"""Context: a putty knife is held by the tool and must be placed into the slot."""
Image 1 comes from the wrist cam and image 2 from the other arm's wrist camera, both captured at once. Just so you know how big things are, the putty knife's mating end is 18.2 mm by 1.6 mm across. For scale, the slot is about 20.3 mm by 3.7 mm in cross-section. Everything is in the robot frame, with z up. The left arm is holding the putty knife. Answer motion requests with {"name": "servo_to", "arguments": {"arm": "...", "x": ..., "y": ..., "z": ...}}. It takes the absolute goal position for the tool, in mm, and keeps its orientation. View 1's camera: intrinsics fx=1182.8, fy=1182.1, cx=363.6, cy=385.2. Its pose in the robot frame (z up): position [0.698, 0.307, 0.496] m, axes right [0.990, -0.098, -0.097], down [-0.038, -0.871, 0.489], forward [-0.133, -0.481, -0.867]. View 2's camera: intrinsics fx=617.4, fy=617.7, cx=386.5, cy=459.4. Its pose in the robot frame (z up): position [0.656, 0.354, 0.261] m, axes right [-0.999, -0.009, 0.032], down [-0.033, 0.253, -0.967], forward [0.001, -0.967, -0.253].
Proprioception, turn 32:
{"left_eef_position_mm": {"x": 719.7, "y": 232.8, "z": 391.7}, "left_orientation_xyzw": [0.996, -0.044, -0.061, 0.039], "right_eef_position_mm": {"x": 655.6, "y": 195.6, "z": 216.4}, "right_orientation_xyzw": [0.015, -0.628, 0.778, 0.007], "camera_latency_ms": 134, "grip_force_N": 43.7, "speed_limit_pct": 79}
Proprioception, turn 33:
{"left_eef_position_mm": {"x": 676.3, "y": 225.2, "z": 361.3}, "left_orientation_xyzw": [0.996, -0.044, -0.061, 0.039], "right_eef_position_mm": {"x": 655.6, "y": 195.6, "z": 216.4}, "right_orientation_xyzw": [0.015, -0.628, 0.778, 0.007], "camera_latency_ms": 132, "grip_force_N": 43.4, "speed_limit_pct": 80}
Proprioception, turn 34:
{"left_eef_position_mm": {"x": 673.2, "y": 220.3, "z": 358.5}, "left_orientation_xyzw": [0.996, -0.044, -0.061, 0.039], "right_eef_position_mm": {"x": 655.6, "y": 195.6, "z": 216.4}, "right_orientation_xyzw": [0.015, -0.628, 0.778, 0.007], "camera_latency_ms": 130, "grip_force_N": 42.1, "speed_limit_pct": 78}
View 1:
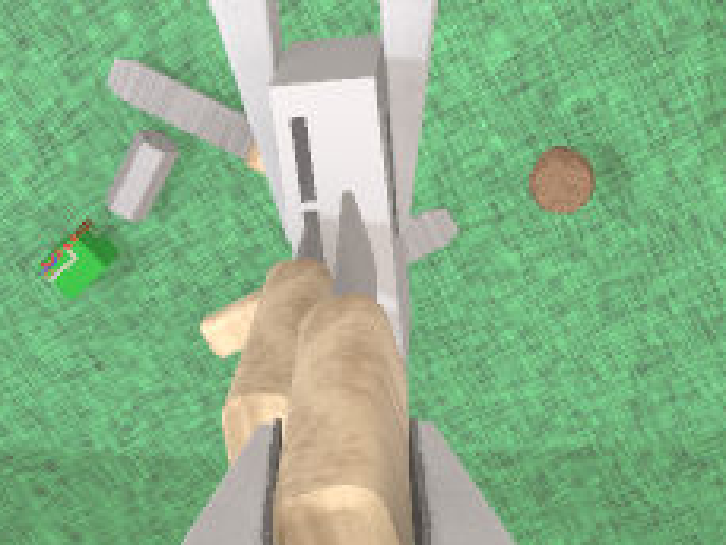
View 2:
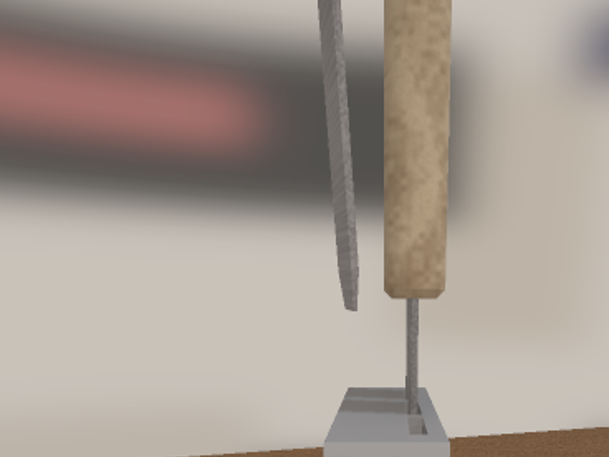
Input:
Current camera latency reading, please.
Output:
130 ms
